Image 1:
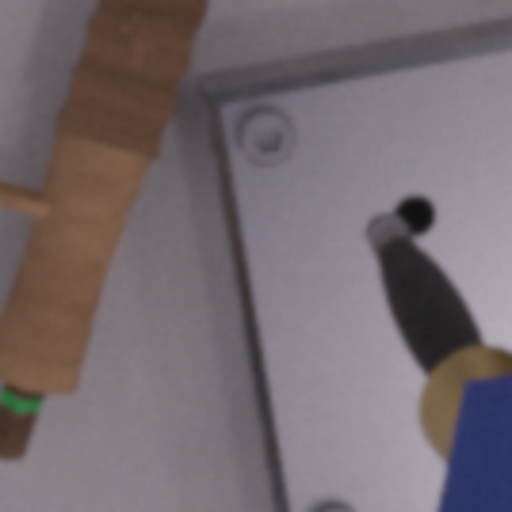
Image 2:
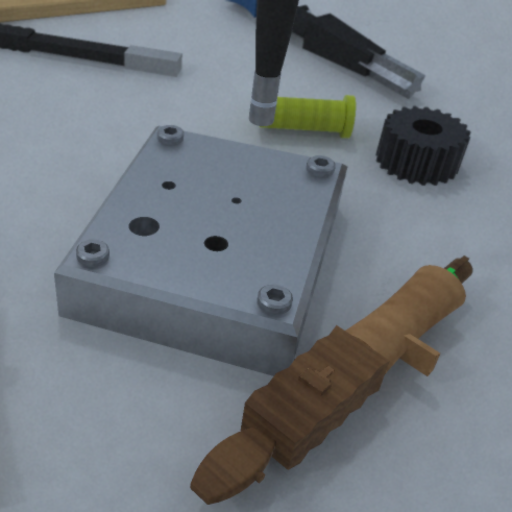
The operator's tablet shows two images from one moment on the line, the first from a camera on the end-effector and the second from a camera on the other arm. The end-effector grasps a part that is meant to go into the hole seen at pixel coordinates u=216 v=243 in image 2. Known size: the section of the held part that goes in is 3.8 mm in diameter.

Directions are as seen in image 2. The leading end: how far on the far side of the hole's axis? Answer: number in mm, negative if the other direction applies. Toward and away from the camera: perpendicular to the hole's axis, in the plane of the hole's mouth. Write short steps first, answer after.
Image 2: leading end at (261, 120), hole at (216, 243)
Image 1: leading end at (385, 231), hole at (414, 216)
Let g be the gap along the axis, d the offset away from image 2's camera, and s the offset to the right in image 2
s ≈ 5.2 mm
In image 2 it looks 19.1 mm out along the axis: 0.77 g + 0.64 d - 0.02 s = 19.1
In image 1 it looks -0.4 mm out along the axis: 0.28 g + 0.93 d - 0.22 s = -0.4
Solving: g = 32.4 mm, d = -8.9 mm
Answer: -8.9
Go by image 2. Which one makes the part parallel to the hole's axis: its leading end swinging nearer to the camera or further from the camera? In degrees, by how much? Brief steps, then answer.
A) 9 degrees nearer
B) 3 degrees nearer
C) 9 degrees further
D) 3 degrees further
If it were straight, the part would be seen about 60° from end-on
It's seen about 63° from end-on
Its rear end leans 63 - 60 = 3° further from the camera, so its leading end points nearer to the camera
Answer: D
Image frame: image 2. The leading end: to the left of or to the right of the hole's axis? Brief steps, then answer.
Leading end at (261, 120), hole at (216, 243)
Gap along the axis ≈ 32.5 mm
Pushed straight in, it lands at (240, 278)
Its miss has a component of 28.0 px to the right
Scale that way ≈ 5.36 px/mm
Offset = 28.0 / 5.36 = 5.2 mm
Answer: right
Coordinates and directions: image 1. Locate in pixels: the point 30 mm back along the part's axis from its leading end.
(445, 340)
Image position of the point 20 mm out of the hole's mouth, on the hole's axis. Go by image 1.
(447, 263)
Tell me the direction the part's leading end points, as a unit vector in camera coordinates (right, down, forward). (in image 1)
[-0.23, -0.16, 0.96]
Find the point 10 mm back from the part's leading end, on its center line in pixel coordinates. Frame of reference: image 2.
(270, 56)
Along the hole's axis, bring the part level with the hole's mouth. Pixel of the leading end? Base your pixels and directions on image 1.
(339, 158)
